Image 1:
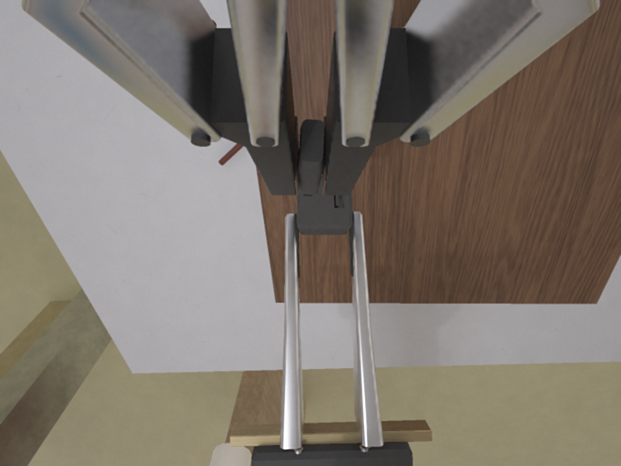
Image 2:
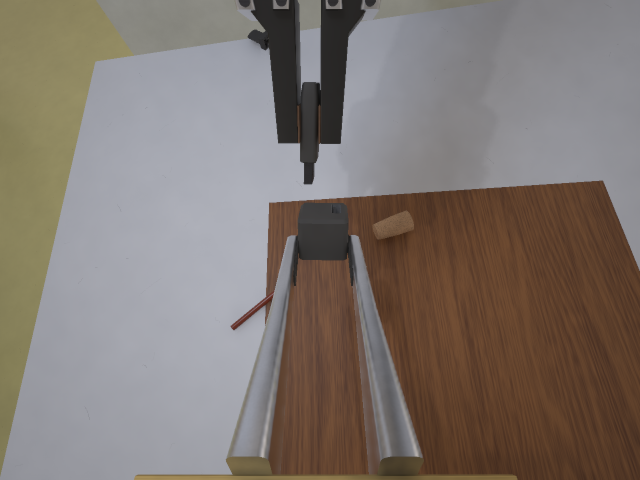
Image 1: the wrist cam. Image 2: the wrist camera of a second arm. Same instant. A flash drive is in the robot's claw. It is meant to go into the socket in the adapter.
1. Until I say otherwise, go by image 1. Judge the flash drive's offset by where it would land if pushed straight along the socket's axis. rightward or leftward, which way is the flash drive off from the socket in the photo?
leftward

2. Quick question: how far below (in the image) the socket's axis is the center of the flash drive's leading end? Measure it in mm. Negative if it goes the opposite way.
-2

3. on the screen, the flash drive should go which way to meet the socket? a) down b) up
a

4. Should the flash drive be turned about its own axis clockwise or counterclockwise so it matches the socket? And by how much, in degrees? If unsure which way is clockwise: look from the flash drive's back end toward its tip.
2.8° counterclockwise

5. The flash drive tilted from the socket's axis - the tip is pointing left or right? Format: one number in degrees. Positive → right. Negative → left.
-2.4
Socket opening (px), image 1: [339, 195]
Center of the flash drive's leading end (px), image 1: [308, 183]
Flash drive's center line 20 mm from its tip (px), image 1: [309, 169]
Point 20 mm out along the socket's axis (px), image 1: [342, 184]
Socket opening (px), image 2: [336, 208]
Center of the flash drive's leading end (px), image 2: [309, 181]
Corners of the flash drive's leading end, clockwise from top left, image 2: [306, 177], [314, 178], [312, 184], [303, 184]
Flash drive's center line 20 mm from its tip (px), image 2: [309, 144]
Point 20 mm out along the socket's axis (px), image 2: [336, 174]
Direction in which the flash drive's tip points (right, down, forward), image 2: [-0.04, 0.88, 0.46]
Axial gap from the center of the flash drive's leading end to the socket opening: 15 mm
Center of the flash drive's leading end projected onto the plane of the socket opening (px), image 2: [309, 207]
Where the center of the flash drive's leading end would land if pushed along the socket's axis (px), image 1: [308, 191]

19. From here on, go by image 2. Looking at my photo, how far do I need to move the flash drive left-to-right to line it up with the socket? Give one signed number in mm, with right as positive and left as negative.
+15 mm

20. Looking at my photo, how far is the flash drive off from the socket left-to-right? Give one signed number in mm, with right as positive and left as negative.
-15 mm

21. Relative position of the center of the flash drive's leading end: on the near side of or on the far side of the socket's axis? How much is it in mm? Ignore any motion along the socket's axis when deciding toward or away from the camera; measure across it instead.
2 mm to the far side

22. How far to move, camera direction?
2 mm toward the camera.
